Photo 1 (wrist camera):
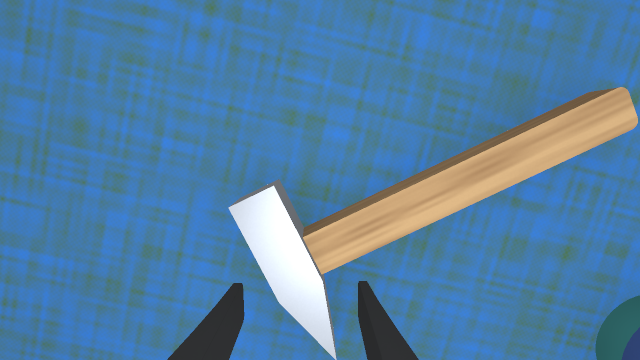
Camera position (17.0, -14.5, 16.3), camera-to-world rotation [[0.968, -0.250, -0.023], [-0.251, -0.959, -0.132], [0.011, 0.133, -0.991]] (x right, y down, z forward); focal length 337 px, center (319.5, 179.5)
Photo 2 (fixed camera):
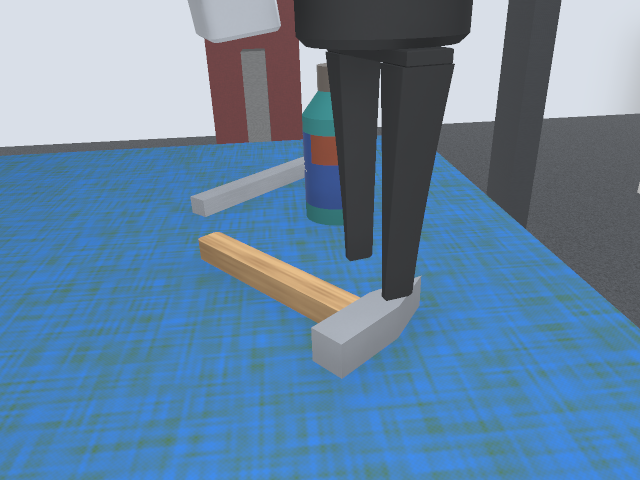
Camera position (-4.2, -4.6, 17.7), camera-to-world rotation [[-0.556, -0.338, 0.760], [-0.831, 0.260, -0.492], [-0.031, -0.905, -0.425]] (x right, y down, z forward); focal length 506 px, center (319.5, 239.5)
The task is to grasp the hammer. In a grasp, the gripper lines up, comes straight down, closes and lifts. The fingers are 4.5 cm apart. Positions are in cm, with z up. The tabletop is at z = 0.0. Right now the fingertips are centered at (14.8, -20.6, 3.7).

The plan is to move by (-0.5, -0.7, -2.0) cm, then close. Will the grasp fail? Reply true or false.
false

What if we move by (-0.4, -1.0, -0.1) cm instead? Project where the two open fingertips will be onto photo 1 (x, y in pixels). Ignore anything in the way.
(240, 324) and (352, 322)

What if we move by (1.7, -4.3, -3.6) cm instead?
(313, 335) and (401, 334)
